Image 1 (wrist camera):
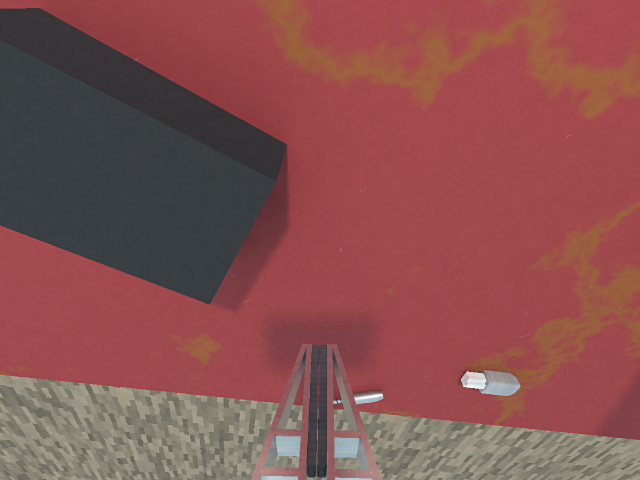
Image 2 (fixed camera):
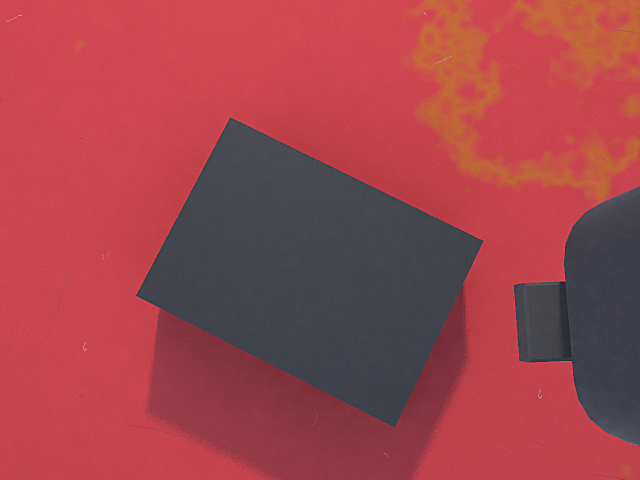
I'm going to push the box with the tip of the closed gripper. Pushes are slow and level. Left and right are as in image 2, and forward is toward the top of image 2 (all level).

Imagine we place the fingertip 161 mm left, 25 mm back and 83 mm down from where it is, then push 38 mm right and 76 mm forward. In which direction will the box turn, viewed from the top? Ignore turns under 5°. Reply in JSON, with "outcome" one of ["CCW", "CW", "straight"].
{"outcome": "CW"}
